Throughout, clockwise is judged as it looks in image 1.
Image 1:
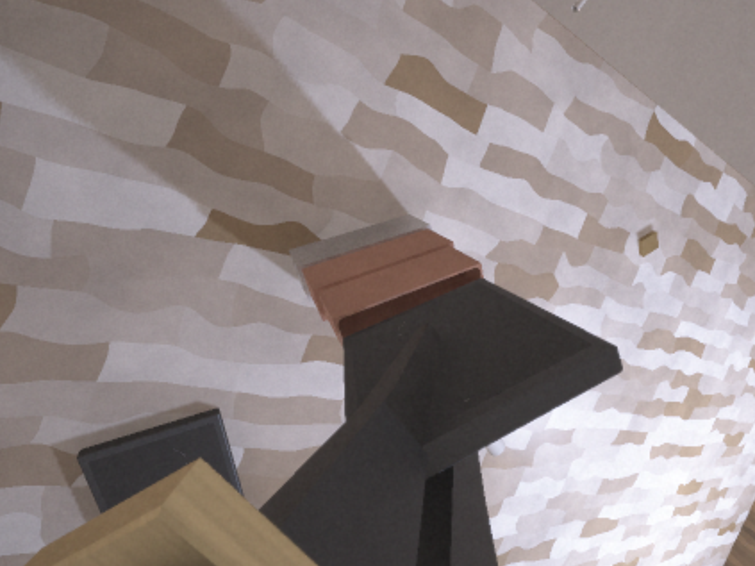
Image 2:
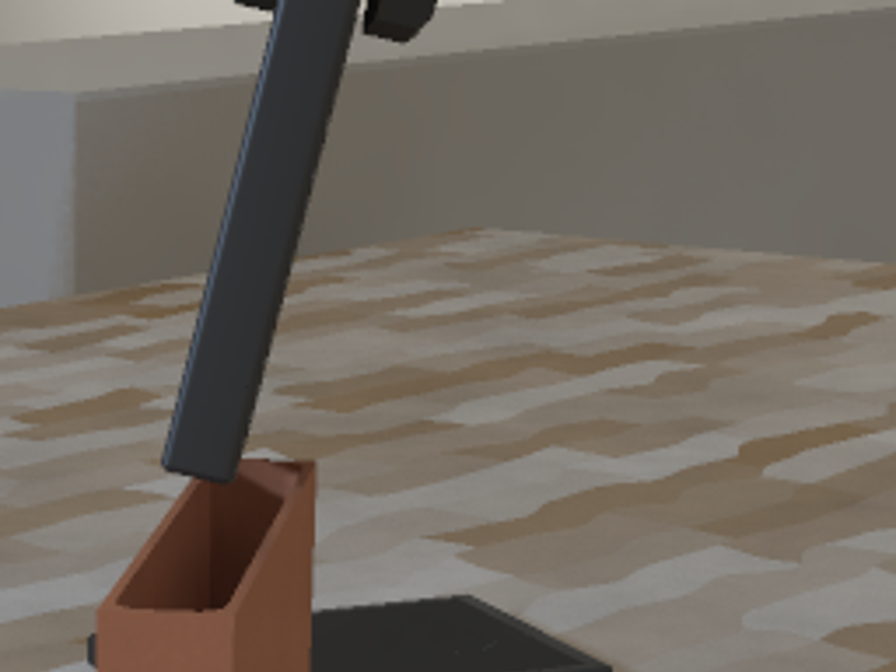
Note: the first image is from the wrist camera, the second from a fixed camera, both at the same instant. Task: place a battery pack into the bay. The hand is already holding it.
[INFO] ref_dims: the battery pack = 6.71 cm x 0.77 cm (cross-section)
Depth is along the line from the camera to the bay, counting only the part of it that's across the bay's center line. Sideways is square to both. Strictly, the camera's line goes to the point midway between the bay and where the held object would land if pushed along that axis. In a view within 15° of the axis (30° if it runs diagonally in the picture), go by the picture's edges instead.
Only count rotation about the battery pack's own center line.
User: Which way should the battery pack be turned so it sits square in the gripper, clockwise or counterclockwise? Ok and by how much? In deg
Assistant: Counterclockwise, 14 degrees
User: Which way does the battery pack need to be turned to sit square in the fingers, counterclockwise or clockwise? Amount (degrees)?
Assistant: Counterclockwise, 14 degrees
